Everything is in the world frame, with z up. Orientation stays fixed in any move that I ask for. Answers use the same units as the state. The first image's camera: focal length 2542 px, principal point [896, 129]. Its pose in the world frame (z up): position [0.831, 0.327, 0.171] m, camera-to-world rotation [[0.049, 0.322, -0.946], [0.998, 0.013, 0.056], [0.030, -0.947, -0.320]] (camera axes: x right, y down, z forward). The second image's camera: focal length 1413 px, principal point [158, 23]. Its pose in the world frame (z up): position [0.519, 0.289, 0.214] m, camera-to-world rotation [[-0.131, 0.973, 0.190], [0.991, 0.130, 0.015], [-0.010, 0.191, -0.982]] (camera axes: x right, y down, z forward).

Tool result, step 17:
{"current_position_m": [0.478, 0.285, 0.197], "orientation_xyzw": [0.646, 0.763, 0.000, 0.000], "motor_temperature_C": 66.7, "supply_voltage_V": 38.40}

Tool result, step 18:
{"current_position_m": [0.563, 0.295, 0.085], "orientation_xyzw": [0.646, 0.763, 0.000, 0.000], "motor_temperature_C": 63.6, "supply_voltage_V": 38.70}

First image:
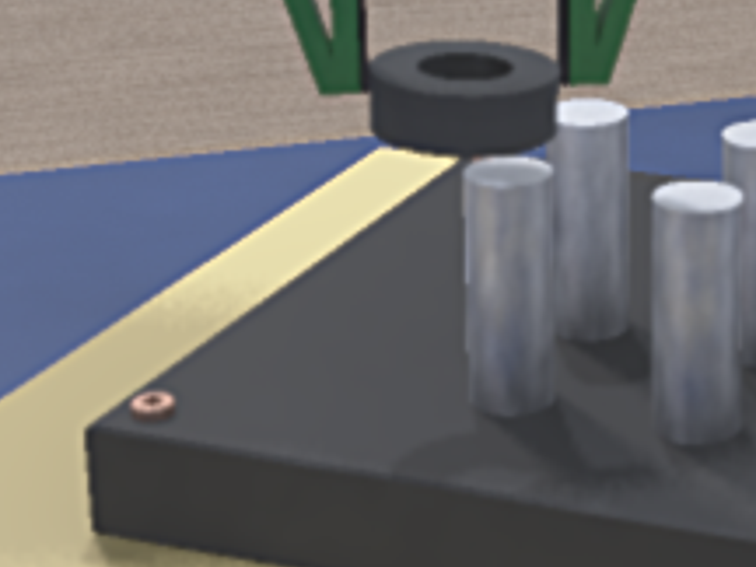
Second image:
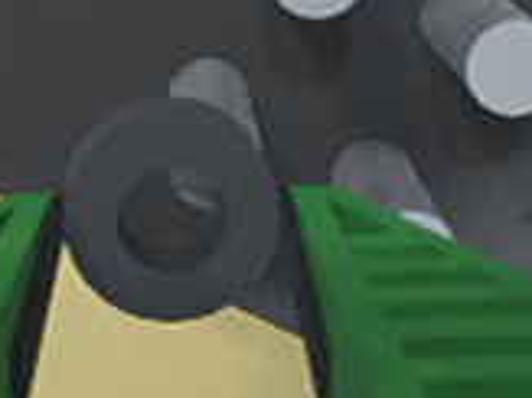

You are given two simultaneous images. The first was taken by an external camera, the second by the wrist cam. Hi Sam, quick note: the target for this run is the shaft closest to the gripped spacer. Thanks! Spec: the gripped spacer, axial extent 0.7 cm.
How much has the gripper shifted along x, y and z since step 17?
[0.085, 0.010, -0.112]
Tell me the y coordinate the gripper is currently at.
0.295 m
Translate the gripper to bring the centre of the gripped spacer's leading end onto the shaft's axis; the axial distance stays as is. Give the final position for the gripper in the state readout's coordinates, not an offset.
[0.561, 0.300, 0.085]
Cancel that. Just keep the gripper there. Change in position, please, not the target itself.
[0.000, 0.000, 0.000]
